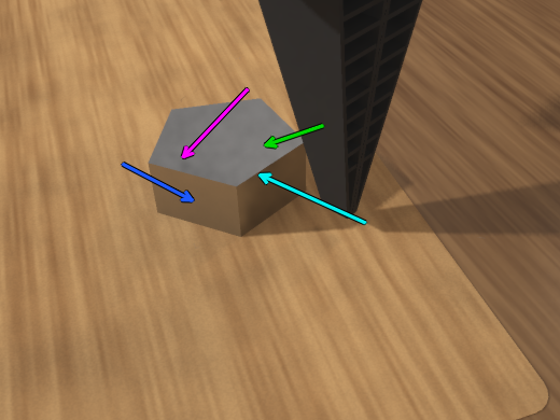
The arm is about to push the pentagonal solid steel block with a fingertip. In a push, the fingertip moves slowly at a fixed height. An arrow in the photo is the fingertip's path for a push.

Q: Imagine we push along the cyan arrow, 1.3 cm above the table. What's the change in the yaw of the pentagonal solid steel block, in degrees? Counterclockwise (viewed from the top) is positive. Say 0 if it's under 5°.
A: 0
